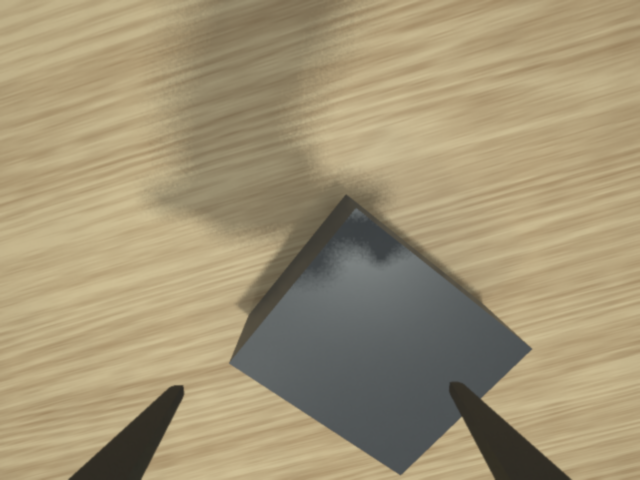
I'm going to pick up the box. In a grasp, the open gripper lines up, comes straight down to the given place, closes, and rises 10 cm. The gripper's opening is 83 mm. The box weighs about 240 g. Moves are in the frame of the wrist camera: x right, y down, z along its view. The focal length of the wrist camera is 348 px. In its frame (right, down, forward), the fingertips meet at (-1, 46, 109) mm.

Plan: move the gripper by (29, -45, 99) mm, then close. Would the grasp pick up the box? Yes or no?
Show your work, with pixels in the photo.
Open fingertips: (297, 243) and (436, 242)
Their height above the table: 39 mm
Way in: clear.
The fingers overlap it by 22 mm from their tips.
They meet a corner or a slope.
That's too steep for friction to hold.
Answer: No

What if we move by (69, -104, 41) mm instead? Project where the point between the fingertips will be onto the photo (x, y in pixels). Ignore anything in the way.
(478, 105)

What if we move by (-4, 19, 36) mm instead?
(308, 396)
